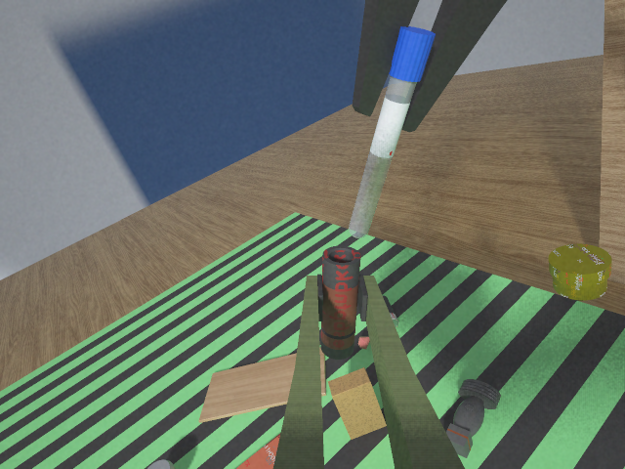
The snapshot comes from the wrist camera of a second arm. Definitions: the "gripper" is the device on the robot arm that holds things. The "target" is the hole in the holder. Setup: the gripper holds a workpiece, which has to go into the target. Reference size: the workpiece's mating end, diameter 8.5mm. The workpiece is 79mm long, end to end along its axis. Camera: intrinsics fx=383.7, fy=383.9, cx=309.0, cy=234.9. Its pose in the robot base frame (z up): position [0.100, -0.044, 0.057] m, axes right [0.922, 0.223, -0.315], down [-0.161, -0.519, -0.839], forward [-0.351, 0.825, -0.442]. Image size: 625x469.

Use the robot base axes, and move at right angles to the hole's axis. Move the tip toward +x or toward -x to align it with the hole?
-x
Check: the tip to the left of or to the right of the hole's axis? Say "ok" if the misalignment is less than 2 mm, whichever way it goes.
Right
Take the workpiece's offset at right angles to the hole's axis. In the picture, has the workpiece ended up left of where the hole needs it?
No
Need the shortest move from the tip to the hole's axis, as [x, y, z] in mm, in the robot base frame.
[-4.0, -11.8, 2.2]
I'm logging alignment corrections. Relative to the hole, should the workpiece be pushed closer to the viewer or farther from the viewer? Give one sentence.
It should be pushed closer to the viewer.
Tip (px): (356,235)
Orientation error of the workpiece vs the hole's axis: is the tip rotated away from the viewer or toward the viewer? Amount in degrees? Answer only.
9° away
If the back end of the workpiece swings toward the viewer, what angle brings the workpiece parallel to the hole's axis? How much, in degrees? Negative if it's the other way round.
-9
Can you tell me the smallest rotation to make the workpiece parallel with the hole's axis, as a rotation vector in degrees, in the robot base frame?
[-7, -11, 3]
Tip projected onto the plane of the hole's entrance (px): (356,242)
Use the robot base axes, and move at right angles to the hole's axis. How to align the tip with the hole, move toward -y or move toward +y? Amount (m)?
0.0118 m -y
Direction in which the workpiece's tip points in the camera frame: [-0.16, 0.77, 0.61]
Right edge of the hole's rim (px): (354,255)
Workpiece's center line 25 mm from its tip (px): (371,185)
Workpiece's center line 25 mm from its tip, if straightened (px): (360,179)
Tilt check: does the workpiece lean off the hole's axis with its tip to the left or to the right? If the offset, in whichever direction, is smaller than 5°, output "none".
Left
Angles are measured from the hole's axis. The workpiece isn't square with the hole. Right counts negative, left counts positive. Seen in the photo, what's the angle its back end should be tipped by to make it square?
10°
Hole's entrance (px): (341,255)
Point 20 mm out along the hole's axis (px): (343,209)
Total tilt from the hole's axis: 14°
